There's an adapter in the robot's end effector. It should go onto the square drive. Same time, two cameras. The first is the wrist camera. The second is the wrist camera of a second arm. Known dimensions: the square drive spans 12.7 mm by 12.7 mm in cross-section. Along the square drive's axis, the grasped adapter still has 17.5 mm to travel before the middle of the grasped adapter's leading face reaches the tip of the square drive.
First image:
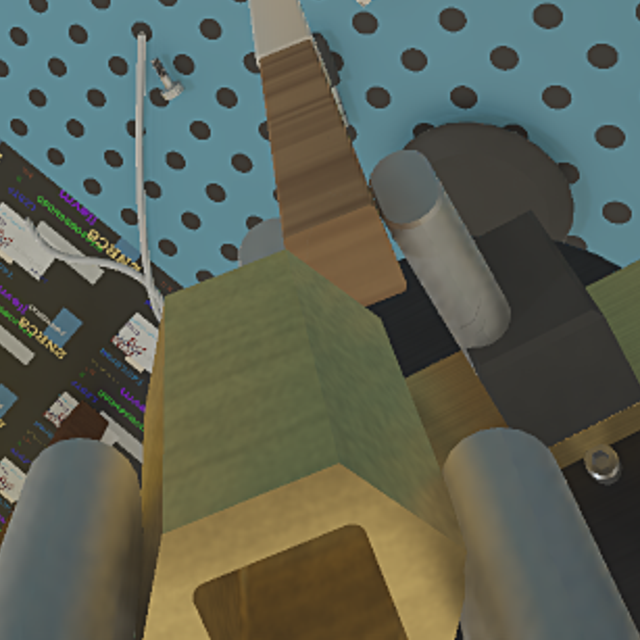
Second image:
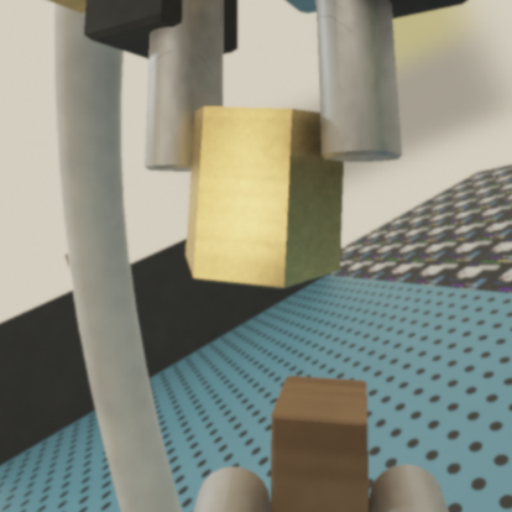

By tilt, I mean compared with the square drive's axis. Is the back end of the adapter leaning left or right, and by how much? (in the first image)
Right, 4°
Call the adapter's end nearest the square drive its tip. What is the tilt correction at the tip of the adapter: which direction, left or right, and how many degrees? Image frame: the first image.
Right, 4°
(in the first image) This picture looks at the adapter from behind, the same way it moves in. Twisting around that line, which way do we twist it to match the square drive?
Counterclockwise.
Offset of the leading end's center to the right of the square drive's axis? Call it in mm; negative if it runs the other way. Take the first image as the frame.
-11
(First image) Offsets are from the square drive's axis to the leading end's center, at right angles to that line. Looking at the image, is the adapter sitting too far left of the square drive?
Yes
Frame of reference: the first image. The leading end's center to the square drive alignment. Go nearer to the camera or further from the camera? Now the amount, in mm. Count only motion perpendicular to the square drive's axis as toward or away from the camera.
Further, 2 mm
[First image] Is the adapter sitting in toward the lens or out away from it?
in
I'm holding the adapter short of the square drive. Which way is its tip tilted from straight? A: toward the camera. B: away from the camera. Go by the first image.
A
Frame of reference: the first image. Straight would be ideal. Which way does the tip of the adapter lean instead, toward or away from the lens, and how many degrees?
Toward the lens, 3°
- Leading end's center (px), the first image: (262, 362)
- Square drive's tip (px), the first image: (345, 264)
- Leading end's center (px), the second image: (260, 263)
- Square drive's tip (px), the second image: (322, 397)
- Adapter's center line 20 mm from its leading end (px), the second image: (266, 141)
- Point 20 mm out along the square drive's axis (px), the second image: (321, 254)
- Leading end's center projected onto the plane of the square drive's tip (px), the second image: (258, 378)
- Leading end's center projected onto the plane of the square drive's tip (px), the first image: (255, 262)
